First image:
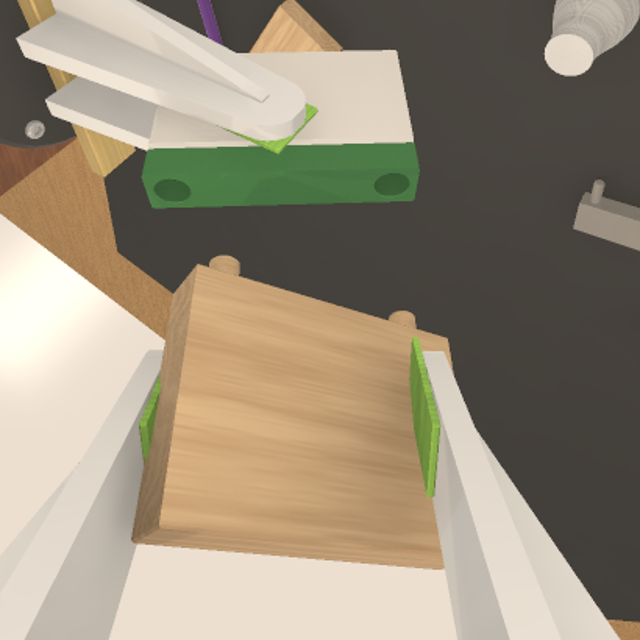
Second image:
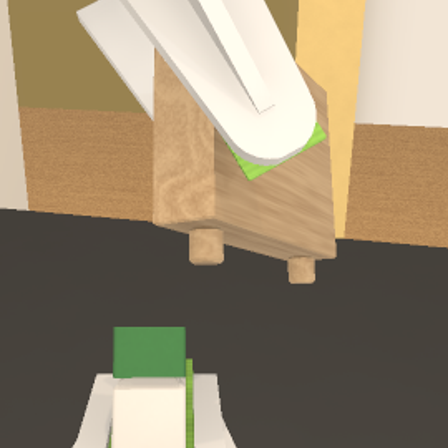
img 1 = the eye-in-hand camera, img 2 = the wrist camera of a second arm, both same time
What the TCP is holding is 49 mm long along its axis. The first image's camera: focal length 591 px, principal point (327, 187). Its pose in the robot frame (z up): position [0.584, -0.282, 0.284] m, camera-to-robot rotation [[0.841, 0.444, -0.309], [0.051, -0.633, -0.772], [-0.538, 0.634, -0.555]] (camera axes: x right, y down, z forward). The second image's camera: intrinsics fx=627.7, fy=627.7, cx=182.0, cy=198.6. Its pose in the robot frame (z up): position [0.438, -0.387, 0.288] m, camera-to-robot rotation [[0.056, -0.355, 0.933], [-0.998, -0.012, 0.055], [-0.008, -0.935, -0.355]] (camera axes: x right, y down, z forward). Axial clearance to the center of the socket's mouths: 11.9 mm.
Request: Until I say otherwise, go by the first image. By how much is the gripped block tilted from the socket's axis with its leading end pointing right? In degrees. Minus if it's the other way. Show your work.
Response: Leading end at (319, 290)
30 mm back along its center line: (321, 431)
If it were straight, that would be at (324, 431)
The difference has a component of 3.3 px left
At about 5.4 px/mm, that's 3.3 / 5.4 = 0.6 mm
Its back end leans asin(0.6 / 30) = 1° that way, so its leading end points right
Answer: 1

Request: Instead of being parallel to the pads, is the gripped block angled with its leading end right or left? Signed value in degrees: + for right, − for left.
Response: -1

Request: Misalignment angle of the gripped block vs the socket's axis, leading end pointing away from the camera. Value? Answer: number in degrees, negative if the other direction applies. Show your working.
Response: If it were straight, the gripped block would be seen about 59° from end-on
It's seen about 59° from end-on
Its back end leans 59 - 59 = 0°
Answer: 0

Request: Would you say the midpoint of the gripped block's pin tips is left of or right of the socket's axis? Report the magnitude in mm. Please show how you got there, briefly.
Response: Leading end at (319, 290), socket at (282, 188)
Gap along the axis ≈ 11.9 mm
Pushed straight in, it lands at (317, 245)
Its miss has a component of 34.1 px right
Scale that way ≈ 4.59 px/mm
Offset = 34.1 / 4.59 = 7.4 mm
Answer: 7.4 mm right

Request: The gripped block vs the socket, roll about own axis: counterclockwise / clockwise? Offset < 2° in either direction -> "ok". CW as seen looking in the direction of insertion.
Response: Clockwise

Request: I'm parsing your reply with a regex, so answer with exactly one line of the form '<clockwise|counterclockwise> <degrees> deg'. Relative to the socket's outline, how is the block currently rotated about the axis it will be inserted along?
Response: clockwise 32 deg

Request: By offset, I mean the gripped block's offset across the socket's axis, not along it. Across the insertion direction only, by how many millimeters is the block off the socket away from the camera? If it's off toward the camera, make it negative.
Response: +20.5 mm

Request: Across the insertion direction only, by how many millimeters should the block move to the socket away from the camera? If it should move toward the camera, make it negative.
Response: -20.5 mm

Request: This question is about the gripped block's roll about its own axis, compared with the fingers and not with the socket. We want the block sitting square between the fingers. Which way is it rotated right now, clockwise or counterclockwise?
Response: Right now it's rotated clockwise, by 32°.

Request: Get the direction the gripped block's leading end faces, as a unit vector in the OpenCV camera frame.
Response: [-0.02, -0.76, 0.66]

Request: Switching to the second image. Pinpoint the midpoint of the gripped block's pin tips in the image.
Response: (261, 274)

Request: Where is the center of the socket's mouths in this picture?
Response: (157, 333)

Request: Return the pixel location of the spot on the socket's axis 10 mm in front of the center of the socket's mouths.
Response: (158, 280)

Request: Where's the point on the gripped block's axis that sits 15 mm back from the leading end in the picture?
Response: (258, 202)

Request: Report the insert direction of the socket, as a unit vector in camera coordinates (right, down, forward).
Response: [0.00, 0.97, -0.24]

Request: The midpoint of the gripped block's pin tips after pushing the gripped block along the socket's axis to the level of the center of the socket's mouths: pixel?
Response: (263, 334)

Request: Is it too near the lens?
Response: No

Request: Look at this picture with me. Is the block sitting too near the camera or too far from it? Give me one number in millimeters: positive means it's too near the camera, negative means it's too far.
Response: -7.8 mm

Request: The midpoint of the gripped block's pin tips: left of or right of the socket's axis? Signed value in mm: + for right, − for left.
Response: 20.4

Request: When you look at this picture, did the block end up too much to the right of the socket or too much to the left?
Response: right
